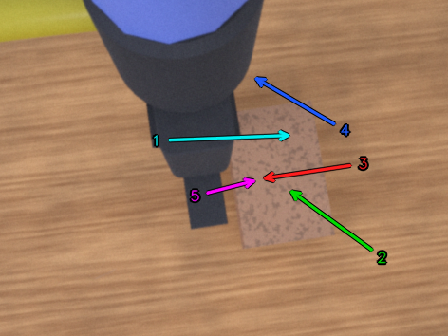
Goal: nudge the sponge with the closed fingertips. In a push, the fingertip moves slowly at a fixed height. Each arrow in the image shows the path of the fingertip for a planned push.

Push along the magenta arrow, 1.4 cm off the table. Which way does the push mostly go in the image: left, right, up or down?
right

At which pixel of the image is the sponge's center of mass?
(275, 176)

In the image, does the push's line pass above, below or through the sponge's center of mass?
Through it

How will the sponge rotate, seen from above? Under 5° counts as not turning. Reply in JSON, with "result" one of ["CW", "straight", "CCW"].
{"result": "straight"}
